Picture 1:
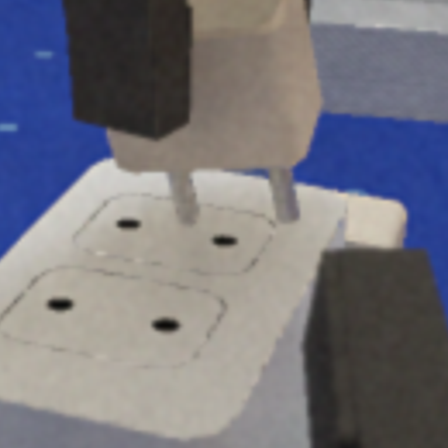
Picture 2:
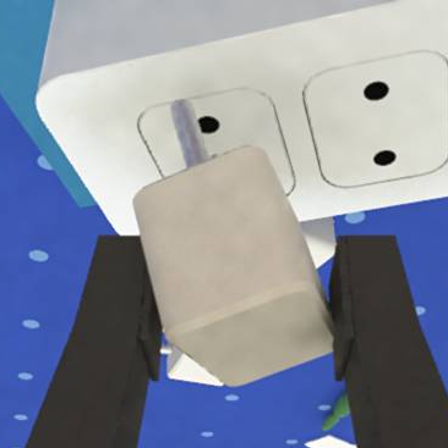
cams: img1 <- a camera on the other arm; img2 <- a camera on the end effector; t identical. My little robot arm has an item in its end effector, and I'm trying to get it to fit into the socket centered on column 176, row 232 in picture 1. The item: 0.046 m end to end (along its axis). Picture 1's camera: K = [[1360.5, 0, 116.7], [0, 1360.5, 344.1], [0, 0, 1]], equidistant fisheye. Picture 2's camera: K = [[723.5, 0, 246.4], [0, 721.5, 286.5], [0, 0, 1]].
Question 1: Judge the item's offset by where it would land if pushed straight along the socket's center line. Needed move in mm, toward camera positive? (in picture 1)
-2 mm
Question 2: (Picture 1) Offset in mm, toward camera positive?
2 mm
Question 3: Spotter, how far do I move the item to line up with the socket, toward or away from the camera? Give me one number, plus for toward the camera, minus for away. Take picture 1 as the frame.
-2 mm
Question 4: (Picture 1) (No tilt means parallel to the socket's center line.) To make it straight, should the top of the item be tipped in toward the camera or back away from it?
It should be tipped 9 degrees back away from the camera.
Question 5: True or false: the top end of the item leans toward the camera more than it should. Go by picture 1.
True
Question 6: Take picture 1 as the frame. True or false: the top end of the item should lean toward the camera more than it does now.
False
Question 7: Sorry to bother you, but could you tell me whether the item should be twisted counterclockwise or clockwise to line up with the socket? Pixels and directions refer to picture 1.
Clockwise
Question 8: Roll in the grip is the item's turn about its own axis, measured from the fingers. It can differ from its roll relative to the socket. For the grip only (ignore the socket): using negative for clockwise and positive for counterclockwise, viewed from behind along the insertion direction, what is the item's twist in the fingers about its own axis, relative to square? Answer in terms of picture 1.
16°
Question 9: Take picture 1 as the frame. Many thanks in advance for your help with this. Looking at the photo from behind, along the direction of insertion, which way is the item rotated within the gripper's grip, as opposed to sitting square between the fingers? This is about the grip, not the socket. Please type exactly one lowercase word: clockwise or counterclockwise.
counterclockwise
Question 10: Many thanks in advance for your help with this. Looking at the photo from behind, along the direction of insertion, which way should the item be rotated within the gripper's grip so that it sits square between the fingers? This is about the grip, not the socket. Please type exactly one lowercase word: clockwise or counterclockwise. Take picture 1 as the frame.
clockwise
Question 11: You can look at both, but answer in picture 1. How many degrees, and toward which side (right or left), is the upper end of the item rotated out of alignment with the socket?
13° to the left
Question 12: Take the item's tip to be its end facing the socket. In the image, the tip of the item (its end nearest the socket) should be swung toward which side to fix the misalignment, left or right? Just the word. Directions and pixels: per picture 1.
left
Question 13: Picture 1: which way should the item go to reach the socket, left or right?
left
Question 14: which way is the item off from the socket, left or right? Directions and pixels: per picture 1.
right
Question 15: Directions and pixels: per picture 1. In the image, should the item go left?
Yes
